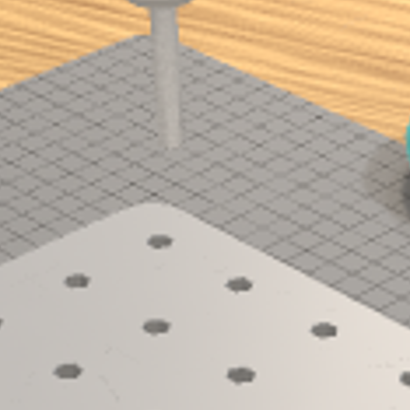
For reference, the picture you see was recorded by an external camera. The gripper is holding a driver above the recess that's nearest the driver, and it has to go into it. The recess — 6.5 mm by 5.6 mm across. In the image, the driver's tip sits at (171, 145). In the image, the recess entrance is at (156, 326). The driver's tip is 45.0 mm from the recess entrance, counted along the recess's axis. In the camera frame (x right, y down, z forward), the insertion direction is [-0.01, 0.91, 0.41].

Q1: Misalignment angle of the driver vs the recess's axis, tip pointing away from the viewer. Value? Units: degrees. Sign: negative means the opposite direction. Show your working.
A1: Tip at (171, 145)
20 mm back along its center line: (166, 58)
If it were straight, that would be at (171, 62)
The difference has a component of 4.9 px away from the viewer
At about 2.05 px/mm, that's 4.9 / 2.05 = 2.4 mm
Its tail end leans asin(2.4 / 20) = 7° that way, so its tip points toward the viewer
So: -7

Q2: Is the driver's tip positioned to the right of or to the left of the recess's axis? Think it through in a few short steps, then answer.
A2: Tip at (171, 145), recess at (156, 326)
Gap along the axis ≈ 45.0 mm
Pushed straight in, it lands at (171, 321)
Its miss has a component of 15.0 px to the right
Scale that way ≈ 4.44 px/mm
Offset = 15.0 / 4.44 = 3.4 mm
So: right

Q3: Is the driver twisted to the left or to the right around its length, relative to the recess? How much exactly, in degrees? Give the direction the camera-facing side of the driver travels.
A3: Hard to tell from this view: somewhere between 48 deg left and 10 deg right. A closer look or another angle would help.

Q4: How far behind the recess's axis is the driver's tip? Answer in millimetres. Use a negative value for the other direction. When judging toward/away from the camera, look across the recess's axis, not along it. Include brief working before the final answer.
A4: Tip at (171, 145), recess at (156, 326)
Gap along the axis ≈ 45.0 mm
Pushed straight in, it lands at (171, 321)
Its miss has a component of 4.6 px away from the viewer
Scale that way ≈ 2.38 px/mm
Offset = 4.6 / 2.38 = 1.9 mm
So: 1.9

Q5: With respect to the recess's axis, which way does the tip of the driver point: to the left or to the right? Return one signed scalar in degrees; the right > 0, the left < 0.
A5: 3

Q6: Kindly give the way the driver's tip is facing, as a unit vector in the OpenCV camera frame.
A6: [0.05, 0.95, 0.30]

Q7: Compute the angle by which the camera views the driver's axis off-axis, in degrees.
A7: 69

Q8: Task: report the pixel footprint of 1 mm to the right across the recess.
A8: 4.5
